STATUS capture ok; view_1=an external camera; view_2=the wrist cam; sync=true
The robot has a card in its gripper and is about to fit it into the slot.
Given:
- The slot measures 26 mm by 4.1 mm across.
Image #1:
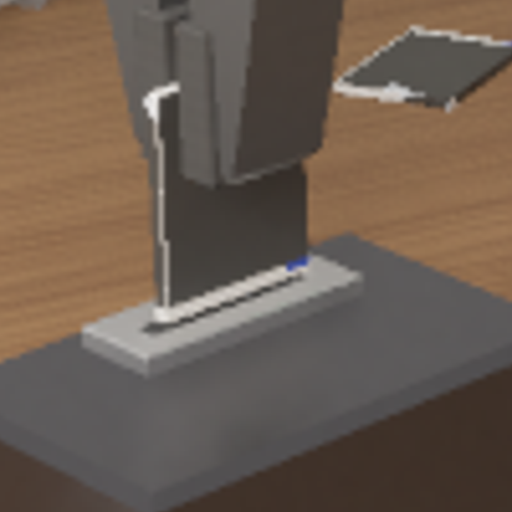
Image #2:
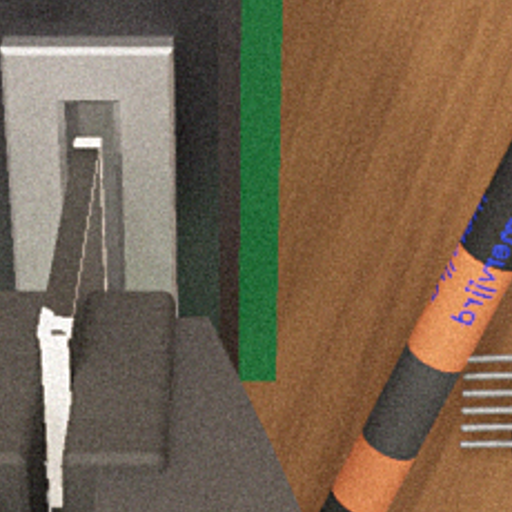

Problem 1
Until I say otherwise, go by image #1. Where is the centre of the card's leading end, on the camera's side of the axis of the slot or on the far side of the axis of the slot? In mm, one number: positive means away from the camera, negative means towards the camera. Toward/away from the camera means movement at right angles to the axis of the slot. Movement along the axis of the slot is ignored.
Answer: +0.9
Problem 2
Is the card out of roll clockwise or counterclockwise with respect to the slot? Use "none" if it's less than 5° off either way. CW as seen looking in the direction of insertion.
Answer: none
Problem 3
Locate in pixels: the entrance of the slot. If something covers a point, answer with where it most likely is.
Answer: x=224, y=299
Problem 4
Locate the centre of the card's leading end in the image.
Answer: x=234, y=294
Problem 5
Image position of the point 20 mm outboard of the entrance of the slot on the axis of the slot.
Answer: x=217, y=160
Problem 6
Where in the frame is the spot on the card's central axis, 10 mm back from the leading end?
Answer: x=231, y=226
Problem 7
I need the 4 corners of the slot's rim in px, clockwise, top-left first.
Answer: x=135, y=324, x=290, y=266, x=310, y=274, x=154, y=333
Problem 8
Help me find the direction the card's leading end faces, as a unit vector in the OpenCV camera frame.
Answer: [-0.02, 0.95, 0.31]
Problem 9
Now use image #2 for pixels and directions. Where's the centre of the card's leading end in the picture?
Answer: x=93, y=263
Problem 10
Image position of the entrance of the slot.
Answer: x=94, y=245
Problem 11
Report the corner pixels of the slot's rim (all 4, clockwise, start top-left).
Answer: x=63, y=106, x=113, y=106, x=122, y=373, x=76, y=373
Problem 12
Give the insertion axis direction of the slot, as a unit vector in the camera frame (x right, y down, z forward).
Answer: [0.00, -0.47, 0.89]
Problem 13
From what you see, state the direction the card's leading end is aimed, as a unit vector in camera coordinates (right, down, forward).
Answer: [0.00, -0.47, 0.89]
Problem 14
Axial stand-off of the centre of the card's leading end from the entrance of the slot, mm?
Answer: 0.1 mm
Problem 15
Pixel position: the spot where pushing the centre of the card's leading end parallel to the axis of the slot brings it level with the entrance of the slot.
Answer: x=93, y=262
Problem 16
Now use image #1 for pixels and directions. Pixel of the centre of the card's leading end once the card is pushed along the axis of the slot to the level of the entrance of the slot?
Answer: x=234, y=295
